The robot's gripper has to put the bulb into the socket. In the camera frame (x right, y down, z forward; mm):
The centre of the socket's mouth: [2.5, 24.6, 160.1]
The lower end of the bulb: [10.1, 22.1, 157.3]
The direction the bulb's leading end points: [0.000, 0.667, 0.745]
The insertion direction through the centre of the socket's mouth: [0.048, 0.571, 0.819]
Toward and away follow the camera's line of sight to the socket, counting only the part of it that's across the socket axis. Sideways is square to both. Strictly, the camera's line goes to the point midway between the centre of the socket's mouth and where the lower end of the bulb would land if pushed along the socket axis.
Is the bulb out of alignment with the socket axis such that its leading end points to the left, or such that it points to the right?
left
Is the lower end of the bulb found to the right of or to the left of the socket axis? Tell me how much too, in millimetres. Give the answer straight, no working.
right, 7.8 mm
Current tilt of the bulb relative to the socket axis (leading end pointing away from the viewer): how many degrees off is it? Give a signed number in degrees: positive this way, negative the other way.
-7
